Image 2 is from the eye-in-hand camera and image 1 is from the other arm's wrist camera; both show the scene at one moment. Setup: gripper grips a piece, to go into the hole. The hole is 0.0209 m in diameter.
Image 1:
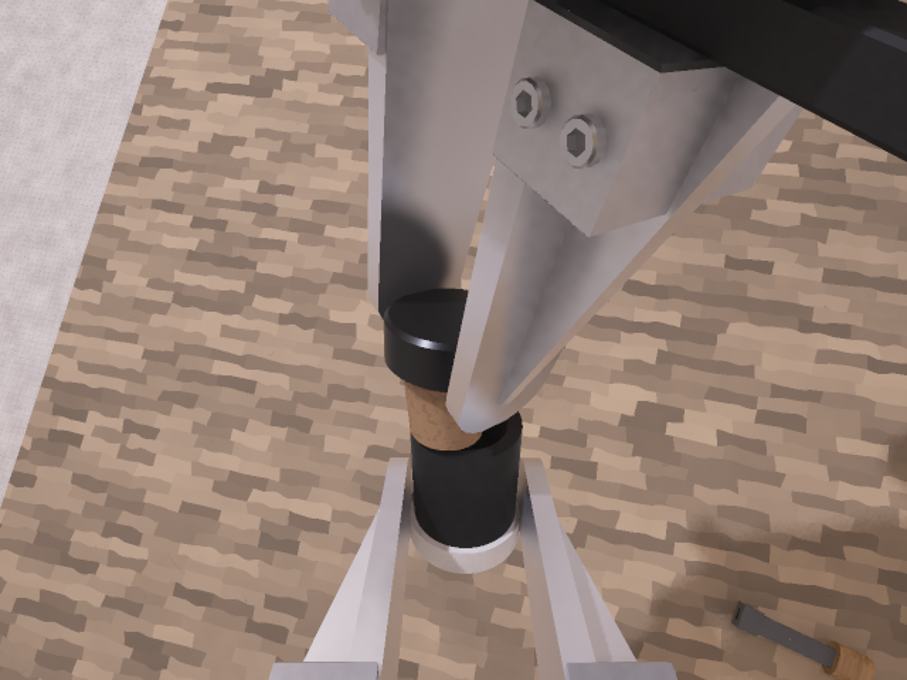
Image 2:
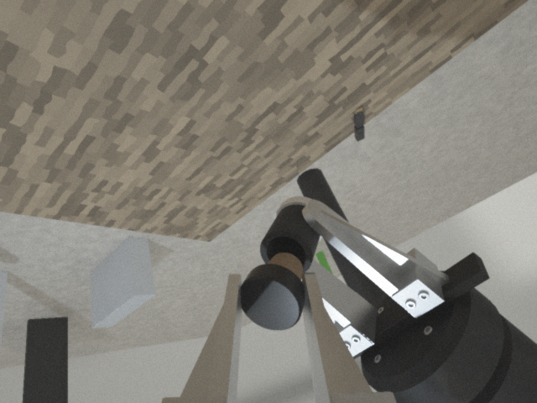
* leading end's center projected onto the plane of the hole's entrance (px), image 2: [287, 264]
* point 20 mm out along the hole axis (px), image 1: [467, 352]
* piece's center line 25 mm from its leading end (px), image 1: [451, 333]
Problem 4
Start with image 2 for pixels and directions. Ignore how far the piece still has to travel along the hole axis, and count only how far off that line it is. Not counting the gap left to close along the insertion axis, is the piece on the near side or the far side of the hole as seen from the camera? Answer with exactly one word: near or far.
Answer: far
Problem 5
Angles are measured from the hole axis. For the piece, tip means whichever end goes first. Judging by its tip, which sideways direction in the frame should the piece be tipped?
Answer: Left
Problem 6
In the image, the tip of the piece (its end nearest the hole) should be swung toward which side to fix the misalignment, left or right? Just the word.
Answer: left
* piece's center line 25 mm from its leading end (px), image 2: [271, 298]
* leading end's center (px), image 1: [446, 426]
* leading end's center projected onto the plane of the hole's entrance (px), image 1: [446, 433]
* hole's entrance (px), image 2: [285, 254]
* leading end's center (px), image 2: [286, 267]
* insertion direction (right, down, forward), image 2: [0.30, -0.42, 0.85]
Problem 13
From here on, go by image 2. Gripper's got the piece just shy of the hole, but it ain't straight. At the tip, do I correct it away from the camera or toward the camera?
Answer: Toward
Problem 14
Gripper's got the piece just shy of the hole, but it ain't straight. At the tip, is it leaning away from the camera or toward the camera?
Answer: Away
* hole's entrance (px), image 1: [466, 421]
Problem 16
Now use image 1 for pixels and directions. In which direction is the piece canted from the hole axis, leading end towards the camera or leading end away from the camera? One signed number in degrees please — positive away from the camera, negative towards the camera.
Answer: -2.4
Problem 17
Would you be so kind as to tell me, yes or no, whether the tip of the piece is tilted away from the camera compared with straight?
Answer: No
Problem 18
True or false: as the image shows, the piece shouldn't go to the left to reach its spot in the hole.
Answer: True
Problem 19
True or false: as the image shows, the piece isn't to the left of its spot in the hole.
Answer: False
